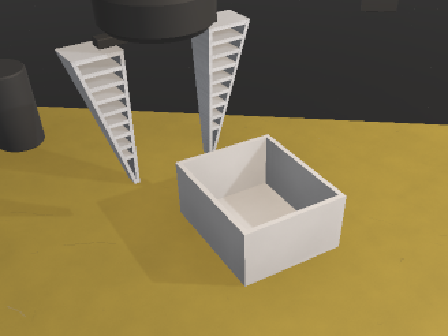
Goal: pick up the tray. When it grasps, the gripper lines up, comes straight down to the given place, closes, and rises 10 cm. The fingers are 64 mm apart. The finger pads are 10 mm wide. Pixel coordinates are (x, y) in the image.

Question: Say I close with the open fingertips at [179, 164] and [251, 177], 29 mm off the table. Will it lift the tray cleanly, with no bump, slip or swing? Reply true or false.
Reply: true
